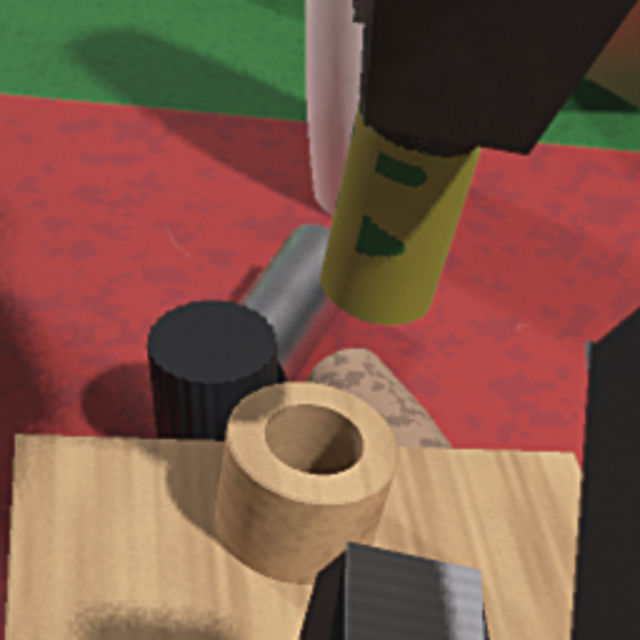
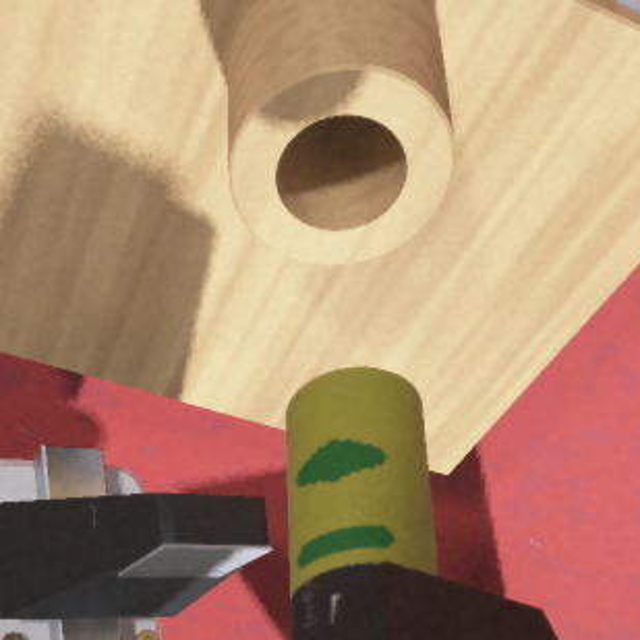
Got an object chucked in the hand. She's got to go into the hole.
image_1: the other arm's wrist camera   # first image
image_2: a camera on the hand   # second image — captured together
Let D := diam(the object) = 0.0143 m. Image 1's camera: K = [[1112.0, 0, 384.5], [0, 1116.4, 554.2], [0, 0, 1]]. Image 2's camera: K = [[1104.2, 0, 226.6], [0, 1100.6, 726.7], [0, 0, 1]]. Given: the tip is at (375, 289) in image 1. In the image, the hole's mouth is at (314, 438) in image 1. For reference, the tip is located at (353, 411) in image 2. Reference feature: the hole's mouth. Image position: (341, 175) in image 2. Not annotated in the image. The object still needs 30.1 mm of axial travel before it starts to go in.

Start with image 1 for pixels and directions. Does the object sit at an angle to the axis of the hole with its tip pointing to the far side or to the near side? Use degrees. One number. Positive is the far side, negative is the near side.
1
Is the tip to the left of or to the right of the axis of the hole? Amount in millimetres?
Right, 3.4 mm
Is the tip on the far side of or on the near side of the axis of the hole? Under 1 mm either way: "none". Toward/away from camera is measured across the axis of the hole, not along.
Near side
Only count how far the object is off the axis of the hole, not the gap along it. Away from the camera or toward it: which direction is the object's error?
Toward the camera.
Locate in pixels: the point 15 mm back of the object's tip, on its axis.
(404, 184)
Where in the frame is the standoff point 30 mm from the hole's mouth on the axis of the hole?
(353, 267)
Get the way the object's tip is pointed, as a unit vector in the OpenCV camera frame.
[-0.23, 0.62, 0.75]
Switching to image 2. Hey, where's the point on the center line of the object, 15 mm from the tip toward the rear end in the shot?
(360, 531)
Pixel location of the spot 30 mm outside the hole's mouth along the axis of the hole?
(354, 378)
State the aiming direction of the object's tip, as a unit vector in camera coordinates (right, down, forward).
[0.00, -0.91, 0.41]
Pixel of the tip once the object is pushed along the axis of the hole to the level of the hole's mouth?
(340, 212)
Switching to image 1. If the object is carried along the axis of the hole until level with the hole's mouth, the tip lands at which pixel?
(333, 460)
